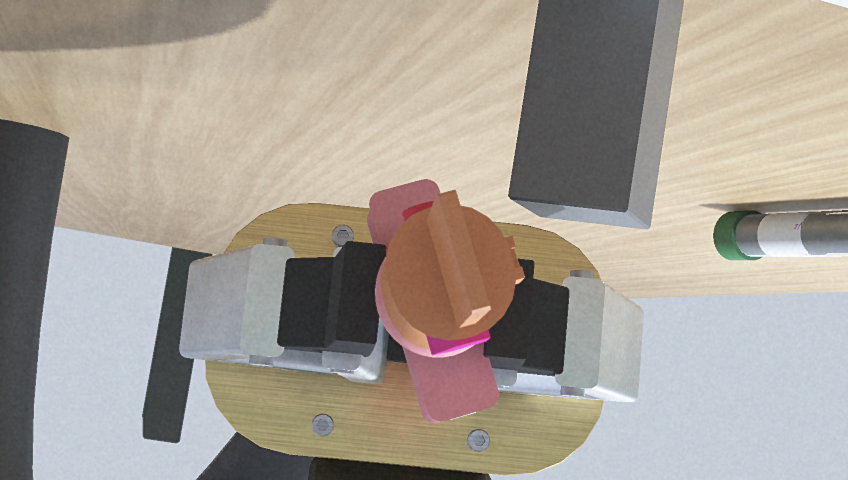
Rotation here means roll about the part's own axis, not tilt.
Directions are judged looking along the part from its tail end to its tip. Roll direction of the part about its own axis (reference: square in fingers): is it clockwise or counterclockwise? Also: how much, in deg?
22 degrees clockwise
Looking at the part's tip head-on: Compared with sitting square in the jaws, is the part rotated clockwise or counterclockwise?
Counterclockwise
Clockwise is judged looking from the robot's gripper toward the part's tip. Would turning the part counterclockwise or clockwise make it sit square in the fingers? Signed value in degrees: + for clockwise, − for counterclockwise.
-22
